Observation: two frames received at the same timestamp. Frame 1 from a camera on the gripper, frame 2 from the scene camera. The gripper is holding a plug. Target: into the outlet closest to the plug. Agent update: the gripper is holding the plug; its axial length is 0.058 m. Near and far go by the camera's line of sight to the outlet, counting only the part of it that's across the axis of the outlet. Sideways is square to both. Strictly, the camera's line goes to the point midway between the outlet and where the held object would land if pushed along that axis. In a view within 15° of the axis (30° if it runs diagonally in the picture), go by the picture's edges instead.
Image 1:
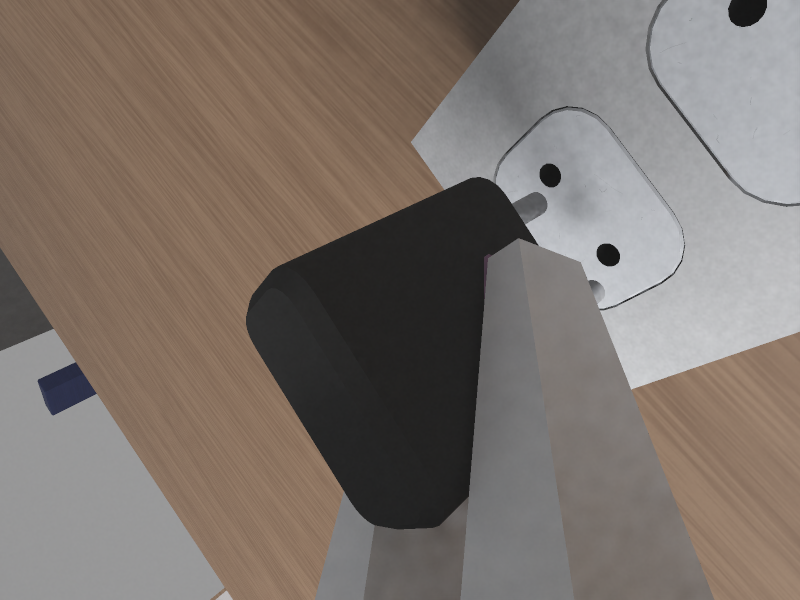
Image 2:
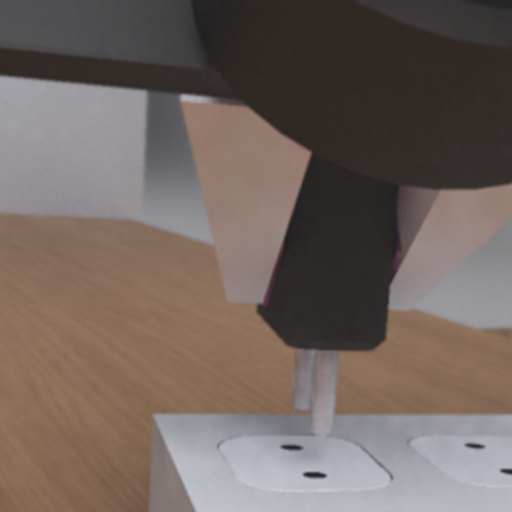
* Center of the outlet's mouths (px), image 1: (578,214)
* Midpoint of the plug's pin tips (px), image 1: (566,246)
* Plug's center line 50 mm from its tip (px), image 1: (369,382)
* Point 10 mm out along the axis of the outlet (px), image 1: (551,232)
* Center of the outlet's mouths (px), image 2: (302,460)
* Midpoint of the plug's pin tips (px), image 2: (311,421)
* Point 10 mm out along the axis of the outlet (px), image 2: (306,411)
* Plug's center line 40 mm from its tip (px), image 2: (325,211)
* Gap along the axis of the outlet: 8.9 mm
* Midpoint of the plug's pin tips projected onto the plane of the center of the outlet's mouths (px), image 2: (308,466)
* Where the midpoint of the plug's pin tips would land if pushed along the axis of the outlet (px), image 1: (590,229)
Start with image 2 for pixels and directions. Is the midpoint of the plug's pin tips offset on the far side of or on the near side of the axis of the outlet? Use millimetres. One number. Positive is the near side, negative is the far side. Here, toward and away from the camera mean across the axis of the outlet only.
3.4
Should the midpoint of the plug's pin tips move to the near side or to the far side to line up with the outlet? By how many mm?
Far side, 3.4 mm
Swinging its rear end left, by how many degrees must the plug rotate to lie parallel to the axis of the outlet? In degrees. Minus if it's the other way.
0
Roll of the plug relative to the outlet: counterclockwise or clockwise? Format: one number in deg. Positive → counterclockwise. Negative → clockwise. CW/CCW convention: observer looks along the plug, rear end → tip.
-3
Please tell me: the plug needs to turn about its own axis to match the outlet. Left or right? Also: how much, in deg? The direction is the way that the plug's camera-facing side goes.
Right, 3 deg
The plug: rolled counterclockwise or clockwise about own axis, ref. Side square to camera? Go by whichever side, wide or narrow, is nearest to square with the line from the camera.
Counterclockwise
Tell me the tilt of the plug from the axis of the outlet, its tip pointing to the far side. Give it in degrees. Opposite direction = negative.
0
